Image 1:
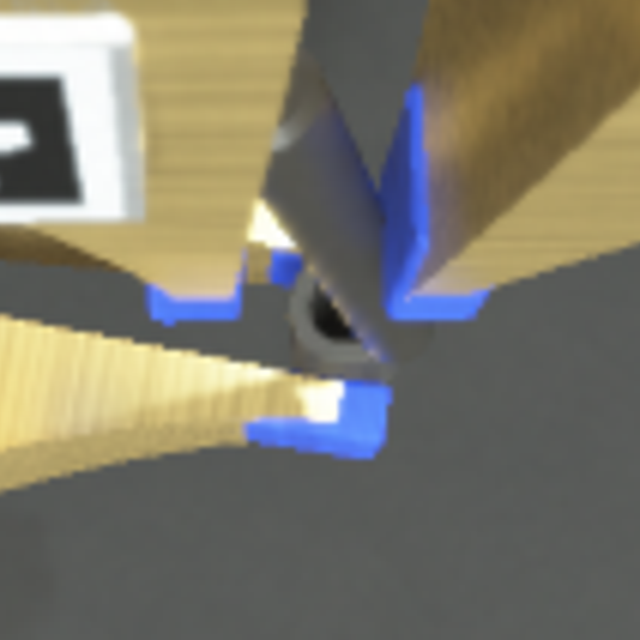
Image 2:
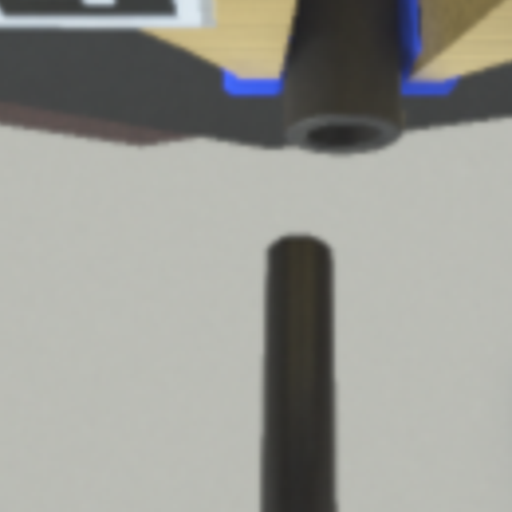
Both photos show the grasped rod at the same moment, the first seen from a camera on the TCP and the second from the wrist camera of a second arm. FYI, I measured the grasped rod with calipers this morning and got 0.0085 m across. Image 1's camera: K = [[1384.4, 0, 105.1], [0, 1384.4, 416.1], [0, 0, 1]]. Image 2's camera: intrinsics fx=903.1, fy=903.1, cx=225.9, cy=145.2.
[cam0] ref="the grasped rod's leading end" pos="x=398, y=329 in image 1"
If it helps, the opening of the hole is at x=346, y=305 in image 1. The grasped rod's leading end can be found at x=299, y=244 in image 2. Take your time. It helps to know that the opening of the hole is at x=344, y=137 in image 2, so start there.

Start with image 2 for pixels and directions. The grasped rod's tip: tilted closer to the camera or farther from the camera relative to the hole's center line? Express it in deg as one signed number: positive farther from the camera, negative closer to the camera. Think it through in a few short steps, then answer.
If it were straight, the grasped rod would be seen about 77° from end-on
It's seen about 66° from end-on
Its rear end leans 77 - 66 = 11° closer to the camera, so its tip points farther from the camera
Answer: 11

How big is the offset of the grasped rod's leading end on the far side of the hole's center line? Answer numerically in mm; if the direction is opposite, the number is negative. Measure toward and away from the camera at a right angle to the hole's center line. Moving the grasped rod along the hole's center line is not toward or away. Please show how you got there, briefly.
Image 2: tip at x=299, y=244, hole at x=344, y=137
Image 1: tip at x=398, y=329, hole at x=346, y=305
Let g be the gap along the axis, d the offset away from image 2's camera, and s the offset to the right in image 2
s ≈ -5.8 mm
In image 2 it looks 13.3 mm out along the axis: 0.94 g + 0.33 d + 0.01 s = 13.3
In image 1 it looks 5.8 mm across the axis (right is positive): 1.0 d + 0.01 s = 5.8
Solving: g = 12.2 mm, d = 5.9 mm
Answer: 5.9
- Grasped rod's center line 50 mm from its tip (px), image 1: x=307, y=173
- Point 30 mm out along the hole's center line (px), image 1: x=350, y=226
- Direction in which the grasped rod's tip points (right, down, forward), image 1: [0.34, 0.19, 0.92]
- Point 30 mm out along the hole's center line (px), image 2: x=351, y=388
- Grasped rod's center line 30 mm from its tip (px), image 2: x=298, y=497
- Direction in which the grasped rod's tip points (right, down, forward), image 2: [0.04, -0.87, 0.50]
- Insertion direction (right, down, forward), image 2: [0.02, -0.95, 0.33]
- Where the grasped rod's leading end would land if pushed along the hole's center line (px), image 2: x=298, y=153
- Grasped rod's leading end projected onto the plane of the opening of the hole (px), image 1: x=393, y=354
